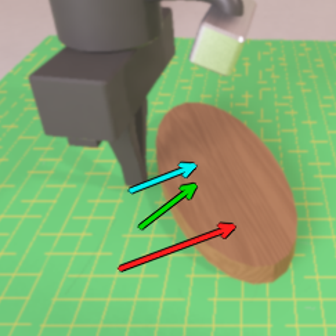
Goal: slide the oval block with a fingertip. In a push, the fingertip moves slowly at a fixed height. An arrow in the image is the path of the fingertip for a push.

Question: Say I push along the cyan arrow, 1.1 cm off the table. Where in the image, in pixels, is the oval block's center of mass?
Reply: (219, 172)

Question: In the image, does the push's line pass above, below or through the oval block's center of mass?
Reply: Above it

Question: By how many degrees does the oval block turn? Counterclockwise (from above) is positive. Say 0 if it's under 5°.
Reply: -15
